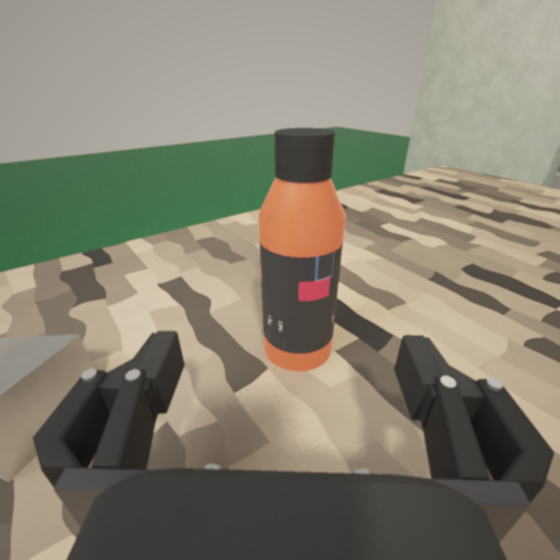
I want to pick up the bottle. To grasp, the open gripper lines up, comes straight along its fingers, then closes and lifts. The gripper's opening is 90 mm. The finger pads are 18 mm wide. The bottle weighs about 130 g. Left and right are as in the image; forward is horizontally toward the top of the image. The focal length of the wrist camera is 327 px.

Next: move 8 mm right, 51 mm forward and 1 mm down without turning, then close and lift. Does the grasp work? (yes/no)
no

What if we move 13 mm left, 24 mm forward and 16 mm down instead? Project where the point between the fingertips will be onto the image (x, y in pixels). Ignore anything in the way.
(260, 340)

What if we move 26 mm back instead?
(290, 402)
